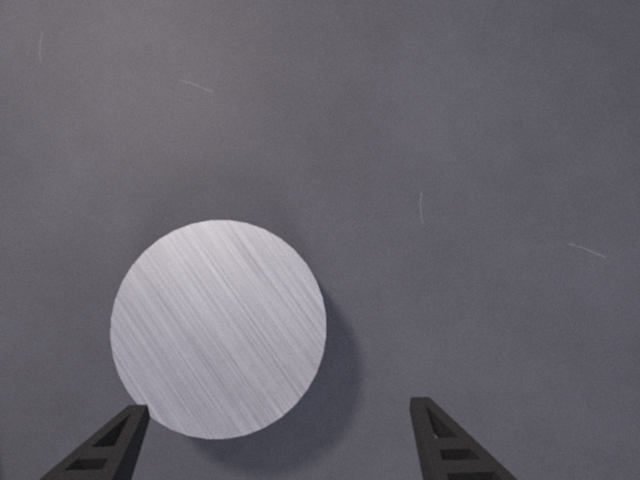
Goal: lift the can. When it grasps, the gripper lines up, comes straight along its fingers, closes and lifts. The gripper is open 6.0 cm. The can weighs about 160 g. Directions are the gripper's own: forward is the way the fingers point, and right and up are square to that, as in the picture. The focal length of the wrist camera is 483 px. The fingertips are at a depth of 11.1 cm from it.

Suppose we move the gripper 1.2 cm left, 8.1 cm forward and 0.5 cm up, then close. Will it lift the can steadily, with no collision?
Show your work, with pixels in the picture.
Open fingertips: (179, 230) and (341, 226)
Their height above the table: 5.0 cm
Way in: clear.
Between the pads: nothing. They close 2.4 cm to the side of it.
Answer: No
